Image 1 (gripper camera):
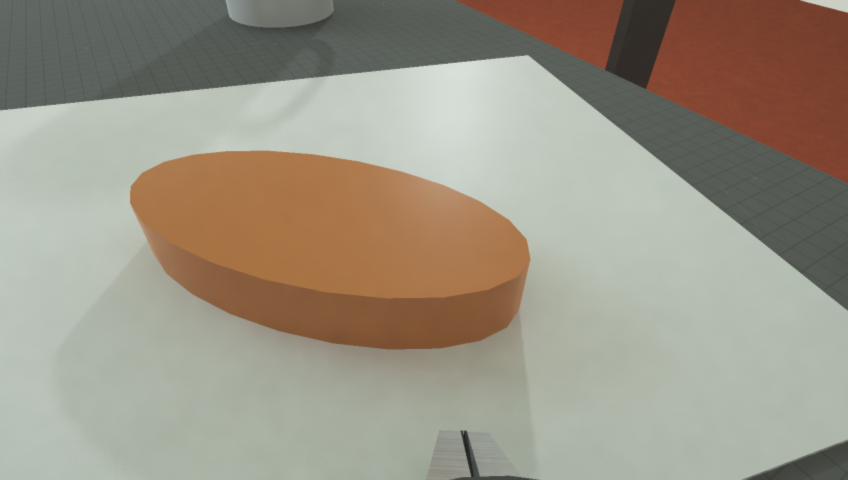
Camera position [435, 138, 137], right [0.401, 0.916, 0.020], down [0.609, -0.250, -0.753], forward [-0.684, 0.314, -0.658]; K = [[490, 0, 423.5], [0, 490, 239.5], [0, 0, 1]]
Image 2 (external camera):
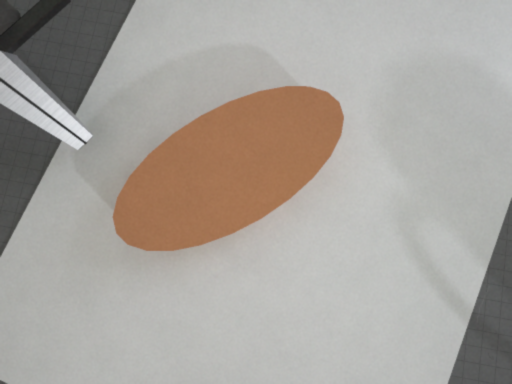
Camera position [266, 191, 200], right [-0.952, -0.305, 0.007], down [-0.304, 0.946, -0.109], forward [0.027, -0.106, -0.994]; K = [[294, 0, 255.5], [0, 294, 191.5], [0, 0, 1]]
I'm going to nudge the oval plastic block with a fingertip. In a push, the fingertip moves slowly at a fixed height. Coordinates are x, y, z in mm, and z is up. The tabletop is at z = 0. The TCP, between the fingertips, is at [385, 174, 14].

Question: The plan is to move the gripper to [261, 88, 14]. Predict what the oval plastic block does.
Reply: It slides along with almost no turn.
